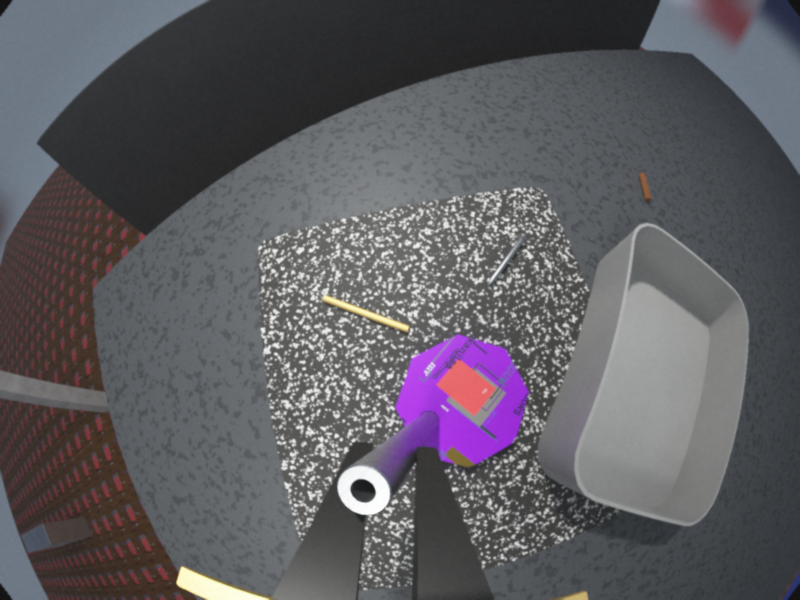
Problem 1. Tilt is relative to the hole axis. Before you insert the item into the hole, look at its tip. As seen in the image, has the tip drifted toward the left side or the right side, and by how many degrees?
The right side, 9.3 degrees
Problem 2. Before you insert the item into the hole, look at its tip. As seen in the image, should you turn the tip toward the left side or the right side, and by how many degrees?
The left side, 9.3 degrees
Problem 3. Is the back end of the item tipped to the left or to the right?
left
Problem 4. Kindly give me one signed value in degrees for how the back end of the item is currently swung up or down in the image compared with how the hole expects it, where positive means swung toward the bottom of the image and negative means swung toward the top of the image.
+3.1°
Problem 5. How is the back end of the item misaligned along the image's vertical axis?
Tilted down
